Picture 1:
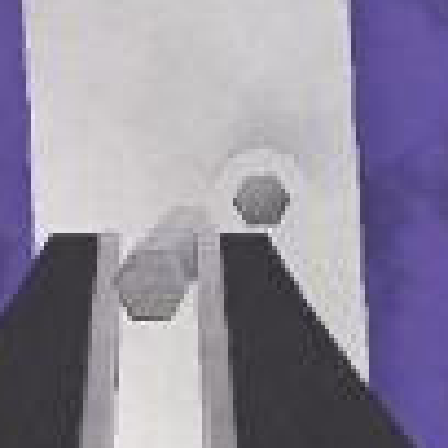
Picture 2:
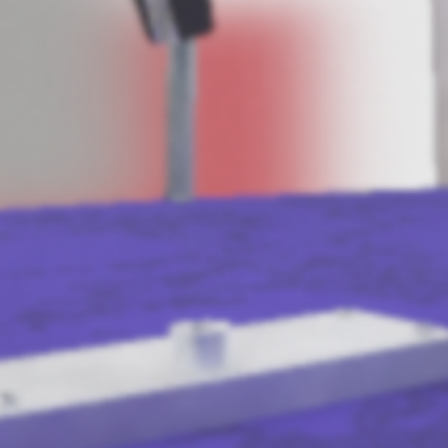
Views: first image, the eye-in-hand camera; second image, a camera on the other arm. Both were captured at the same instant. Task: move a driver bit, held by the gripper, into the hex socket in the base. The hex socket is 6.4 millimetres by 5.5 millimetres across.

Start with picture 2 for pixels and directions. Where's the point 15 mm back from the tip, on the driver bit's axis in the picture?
[180, 120]

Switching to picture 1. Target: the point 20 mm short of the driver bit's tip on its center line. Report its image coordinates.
[173, 254]

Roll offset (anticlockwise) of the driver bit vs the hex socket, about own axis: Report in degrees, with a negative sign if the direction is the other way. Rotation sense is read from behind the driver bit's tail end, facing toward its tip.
-2.9

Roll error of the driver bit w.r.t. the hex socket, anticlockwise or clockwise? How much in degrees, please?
Clockwise, 2.9 deg

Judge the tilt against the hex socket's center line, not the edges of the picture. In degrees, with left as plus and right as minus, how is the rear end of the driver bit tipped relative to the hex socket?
+3.3°

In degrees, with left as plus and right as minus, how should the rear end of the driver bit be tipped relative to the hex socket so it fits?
-3.3°

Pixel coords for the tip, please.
[189, 232]

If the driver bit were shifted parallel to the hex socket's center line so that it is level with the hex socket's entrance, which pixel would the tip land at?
[190, 196]

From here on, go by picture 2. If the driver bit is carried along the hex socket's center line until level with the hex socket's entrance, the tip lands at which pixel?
[184, 320]

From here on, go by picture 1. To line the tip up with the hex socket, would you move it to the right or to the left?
Right

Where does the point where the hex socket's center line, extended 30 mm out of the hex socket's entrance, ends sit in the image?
[274, 253]

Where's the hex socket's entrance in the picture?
[261, 200]

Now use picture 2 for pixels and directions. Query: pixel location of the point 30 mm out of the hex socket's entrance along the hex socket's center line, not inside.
[194, 158]

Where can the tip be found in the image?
[179, 201]

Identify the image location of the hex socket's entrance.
[200, 326]
